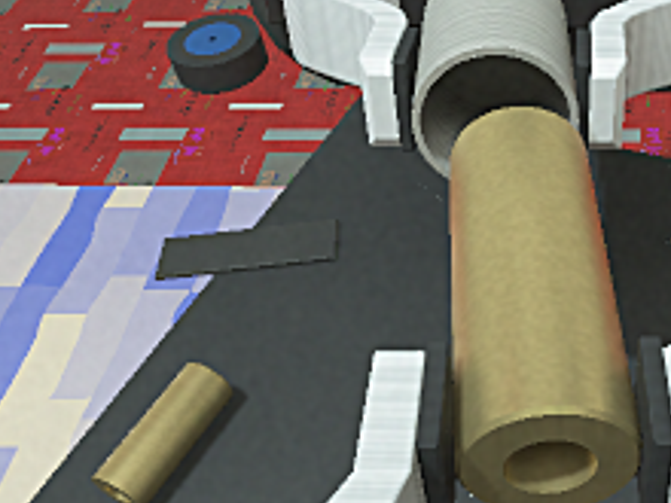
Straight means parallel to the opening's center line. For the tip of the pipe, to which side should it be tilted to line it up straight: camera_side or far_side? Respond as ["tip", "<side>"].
["tip", "far_side"]

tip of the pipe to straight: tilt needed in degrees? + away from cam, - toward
+2°

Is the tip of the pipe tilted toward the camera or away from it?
toward

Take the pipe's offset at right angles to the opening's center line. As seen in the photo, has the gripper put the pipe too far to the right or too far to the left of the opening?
It has put it too far to the right.

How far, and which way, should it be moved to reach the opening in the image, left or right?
3.5 mm left

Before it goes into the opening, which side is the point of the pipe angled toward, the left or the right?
It's angled toward the left.

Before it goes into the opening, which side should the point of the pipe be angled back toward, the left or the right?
It should be angled back toward the right.
